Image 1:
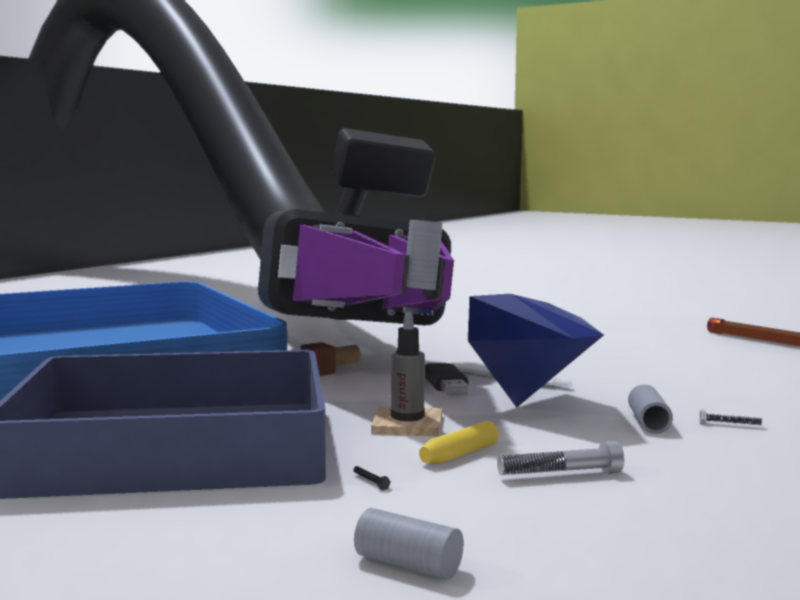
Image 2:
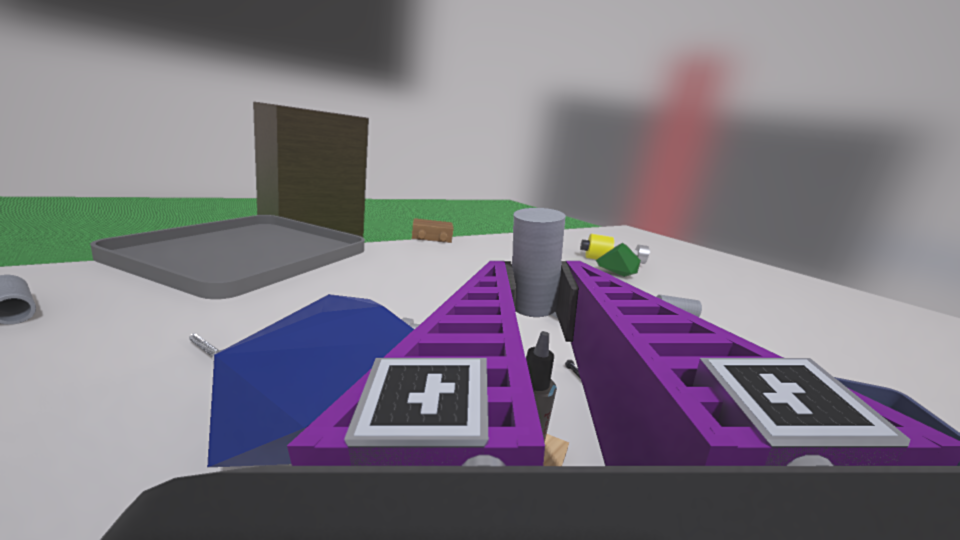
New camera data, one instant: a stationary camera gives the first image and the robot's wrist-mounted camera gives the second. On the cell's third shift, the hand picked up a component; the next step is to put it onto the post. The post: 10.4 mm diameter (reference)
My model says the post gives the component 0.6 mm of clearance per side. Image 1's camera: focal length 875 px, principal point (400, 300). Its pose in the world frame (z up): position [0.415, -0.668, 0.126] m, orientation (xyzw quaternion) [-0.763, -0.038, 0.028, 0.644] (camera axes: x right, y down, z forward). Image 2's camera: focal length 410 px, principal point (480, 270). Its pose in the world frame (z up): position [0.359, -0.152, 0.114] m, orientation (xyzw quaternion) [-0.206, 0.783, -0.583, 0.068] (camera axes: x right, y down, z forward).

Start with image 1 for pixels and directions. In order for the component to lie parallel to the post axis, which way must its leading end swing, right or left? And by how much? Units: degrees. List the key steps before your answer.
Leading end at (419, 288)
30 mm back along its center line: (426, 222)
If it were straight, that would be at (420, 222)
The difference has a component of 6.2 px right
At about 2.21 px/mm, that's 6.2 / 2.21 = 2.8 mm
Its back end leans asin(2.8 / 30) = 5° that way, so its leading end points left
Answer: right, 5°

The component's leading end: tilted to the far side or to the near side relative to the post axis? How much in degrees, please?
near side, 8°

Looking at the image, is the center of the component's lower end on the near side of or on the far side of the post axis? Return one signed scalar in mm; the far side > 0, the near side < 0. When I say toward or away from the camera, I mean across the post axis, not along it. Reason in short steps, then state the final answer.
Image 1: leading end at (419, 288), post at (408, 311)
Image 2: leading end at (533, 306), post at (545, 333)
Let g be the gap along the axis, d the offset away from image 1's camera, and s the offset to the right in image 1
s ≈ 4.8 mm
In image 1 it looks 10.8 mm out along the axis: 0.98 g + 0.18 d = 10.8
In image 2 it looks 7.7 mm out along the axis: 0.9 g - 0.42 d + 0.04 s = 7.7
Solving: g = 10.3 mm, d = 4.1 mm
Answer: +4.1
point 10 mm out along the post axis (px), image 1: (408, 290)
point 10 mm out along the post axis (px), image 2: (550, 306)
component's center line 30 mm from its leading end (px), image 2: (539, 216)
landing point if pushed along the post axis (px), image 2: (528, 334)
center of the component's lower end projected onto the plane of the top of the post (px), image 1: (419, 310)

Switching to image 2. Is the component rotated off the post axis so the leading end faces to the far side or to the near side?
far side

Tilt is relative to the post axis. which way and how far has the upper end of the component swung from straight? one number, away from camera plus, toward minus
-7°

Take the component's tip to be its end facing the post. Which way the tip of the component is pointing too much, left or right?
It points too much to the right.

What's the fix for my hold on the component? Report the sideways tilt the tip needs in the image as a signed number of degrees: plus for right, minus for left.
-6°
